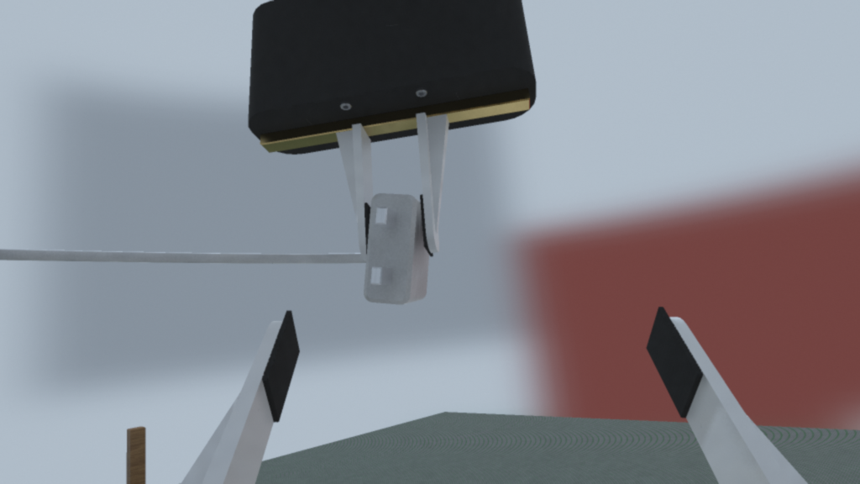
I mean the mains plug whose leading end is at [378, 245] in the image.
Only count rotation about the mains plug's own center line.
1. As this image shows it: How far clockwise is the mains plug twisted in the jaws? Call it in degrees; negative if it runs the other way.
11
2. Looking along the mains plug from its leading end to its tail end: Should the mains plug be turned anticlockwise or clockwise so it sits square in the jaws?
anticlockwise
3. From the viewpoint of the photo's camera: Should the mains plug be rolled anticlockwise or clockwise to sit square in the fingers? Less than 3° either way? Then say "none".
anticlockwise
